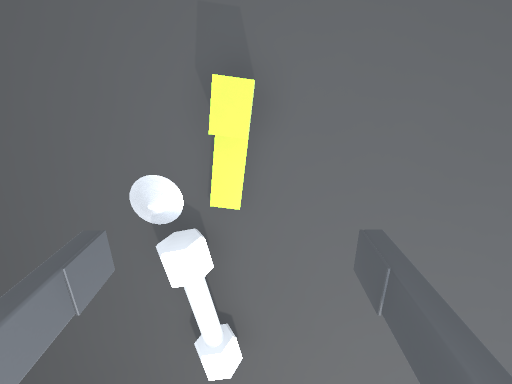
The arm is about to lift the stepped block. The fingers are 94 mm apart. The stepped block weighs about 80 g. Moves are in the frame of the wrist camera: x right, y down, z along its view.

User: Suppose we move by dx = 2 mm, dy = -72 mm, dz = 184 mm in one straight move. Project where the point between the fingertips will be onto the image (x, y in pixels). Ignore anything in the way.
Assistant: (249, 145)

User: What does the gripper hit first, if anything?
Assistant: The table

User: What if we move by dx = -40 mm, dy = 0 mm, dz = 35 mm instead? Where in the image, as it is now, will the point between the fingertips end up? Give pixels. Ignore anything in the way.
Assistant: (162, 235)
